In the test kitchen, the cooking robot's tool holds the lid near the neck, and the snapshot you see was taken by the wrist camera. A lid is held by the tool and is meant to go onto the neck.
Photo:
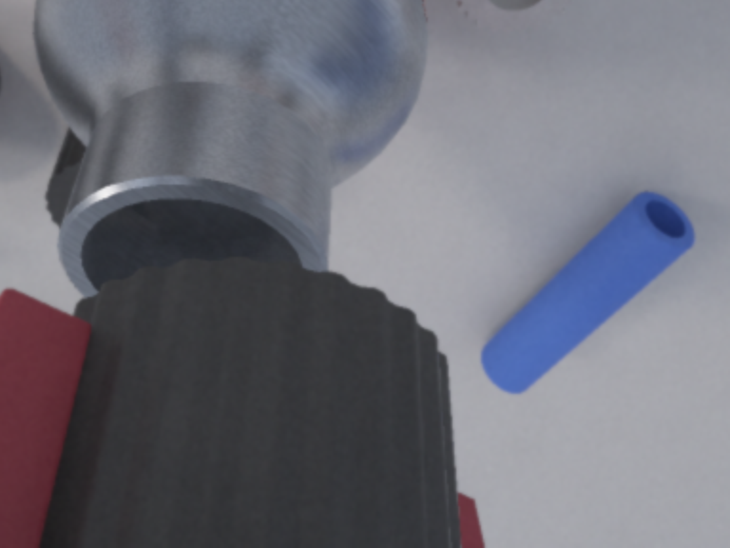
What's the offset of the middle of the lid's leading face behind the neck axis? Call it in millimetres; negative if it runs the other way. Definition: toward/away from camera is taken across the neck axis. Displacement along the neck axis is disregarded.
-12
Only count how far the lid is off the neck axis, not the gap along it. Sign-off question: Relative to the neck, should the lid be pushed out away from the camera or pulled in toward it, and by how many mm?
Out away from the camera, 12 mm
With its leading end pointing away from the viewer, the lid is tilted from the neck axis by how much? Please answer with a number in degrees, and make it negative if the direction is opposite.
0
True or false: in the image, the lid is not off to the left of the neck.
True
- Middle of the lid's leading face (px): (252, 375)
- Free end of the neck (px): (192, 271)
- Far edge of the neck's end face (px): (185, 340)
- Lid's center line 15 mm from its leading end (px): (237, 519)
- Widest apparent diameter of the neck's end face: 262 px
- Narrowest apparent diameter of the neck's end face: 154 px
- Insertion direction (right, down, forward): [0.04, -0.68, 0.74]
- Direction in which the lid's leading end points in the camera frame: [0.04, -0.68, 0.74]
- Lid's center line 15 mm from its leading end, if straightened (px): (237, 519)
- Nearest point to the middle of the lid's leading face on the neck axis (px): (166, 419)
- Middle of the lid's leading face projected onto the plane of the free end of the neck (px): (269, 222)
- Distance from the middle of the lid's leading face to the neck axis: 15 mm
